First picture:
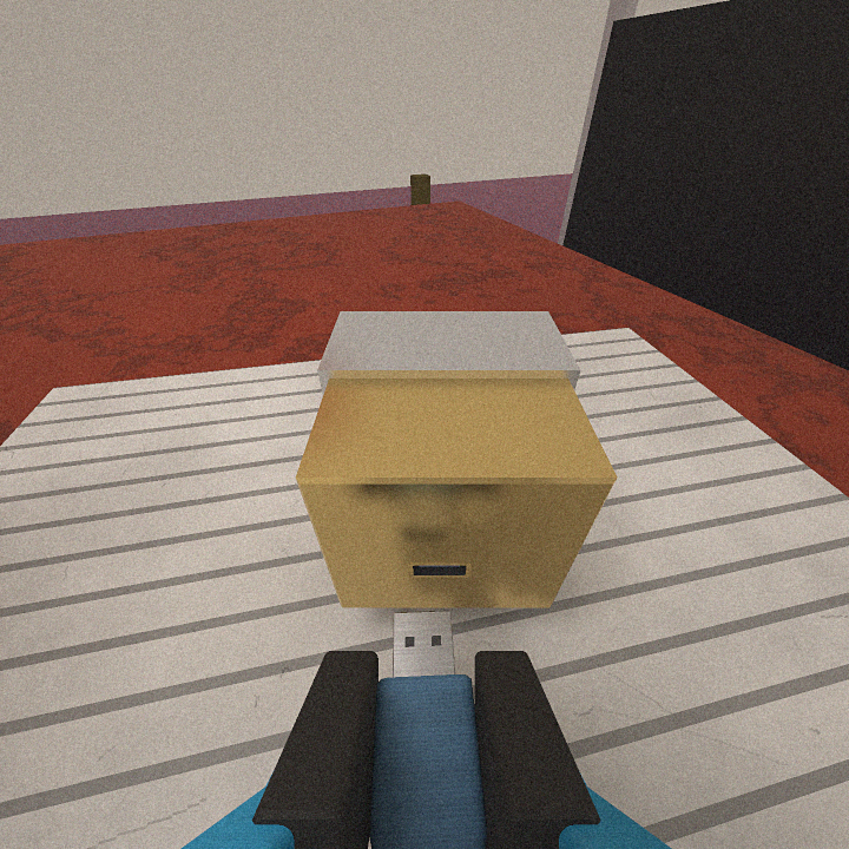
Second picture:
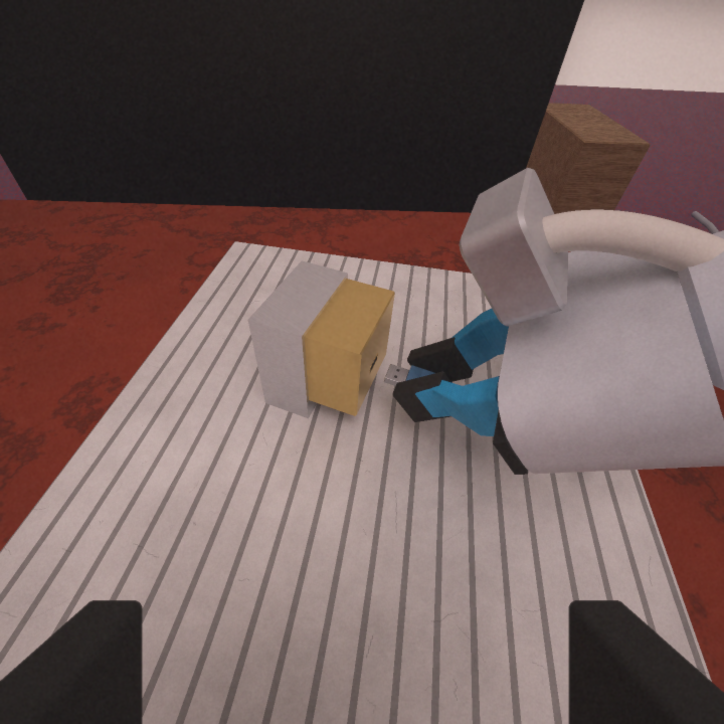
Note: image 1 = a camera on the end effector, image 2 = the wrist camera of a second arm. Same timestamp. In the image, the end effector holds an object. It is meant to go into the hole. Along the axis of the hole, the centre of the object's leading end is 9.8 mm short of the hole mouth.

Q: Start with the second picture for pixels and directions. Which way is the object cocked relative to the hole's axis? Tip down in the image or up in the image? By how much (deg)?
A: 1.0° up
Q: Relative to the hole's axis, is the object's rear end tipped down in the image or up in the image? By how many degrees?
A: 1.0° down
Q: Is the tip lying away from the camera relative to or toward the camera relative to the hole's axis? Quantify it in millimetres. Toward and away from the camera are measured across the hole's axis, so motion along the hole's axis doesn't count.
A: 2.5 mm toward
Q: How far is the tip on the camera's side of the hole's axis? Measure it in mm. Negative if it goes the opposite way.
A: 2.5
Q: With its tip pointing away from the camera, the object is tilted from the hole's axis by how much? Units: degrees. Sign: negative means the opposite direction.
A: -4.5
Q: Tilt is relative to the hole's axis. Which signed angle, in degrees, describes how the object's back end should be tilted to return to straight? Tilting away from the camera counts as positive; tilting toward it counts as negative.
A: -4.5°
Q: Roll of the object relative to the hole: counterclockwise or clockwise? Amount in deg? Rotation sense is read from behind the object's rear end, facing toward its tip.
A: 0.0°
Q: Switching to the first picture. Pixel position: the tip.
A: (422, 614)
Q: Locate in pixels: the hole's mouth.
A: (439, 570)
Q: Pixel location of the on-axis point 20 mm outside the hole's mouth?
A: (442, 669)
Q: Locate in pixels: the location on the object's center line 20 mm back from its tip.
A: (425, 735)
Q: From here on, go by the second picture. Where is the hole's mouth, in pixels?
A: (373, 363)
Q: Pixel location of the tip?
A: (387, 372)
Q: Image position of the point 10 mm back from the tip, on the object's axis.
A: (403, 378)
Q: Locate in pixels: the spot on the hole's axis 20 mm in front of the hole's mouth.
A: (405, 373)
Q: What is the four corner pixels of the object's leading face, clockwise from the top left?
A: (390, 363), (389, 368), (383, 382), (384, 377)
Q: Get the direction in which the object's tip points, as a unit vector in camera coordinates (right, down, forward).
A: [-0.94, -0.32, 0.14]
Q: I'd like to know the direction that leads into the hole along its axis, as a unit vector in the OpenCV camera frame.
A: [-0.93, -0.30, 0.22]
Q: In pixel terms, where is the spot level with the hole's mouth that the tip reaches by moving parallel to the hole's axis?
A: (371, 367)
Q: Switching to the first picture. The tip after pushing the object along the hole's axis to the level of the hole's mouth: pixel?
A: (422, 570)
